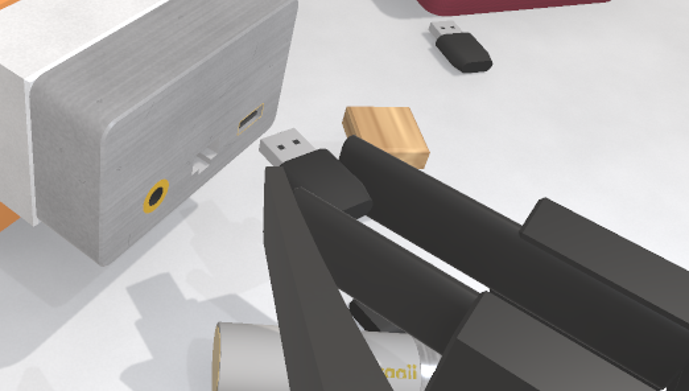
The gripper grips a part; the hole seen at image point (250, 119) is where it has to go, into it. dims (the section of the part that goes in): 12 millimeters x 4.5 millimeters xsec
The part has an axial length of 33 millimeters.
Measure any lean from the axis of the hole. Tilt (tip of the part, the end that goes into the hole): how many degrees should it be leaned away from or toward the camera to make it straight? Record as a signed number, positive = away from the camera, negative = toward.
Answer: -17°

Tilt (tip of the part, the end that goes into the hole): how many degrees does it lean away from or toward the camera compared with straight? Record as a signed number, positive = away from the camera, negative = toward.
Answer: 17°

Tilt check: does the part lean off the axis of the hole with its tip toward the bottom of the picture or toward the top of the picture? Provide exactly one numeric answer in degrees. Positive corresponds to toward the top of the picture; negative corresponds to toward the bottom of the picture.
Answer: +13

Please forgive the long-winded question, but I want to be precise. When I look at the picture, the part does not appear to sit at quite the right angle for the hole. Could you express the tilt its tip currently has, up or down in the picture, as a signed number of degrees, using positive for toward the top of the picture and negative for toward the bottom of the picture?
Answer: +13°

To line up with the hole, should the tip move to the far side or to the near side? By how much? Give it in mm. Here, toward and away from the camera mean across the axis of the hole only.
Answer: far side, 10.9 mm

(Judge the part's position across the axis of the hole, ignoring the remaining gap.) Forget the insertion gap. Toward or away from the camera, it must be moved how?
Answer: Away from the camera
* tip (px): [276, 138]
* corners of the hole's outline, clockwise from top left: [239, 122], [263, 103], [261, 115], [237, 135]
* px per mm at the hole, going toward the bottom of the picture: 3.2
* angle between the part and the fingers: 21°
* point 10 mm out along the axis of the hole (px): [277, 134]
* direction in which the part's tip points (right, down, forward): [-0.50, -0.56, 0.66]
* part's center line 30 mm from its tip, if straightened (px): [367, 191]
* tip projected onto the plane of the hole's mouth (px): [236, 116]
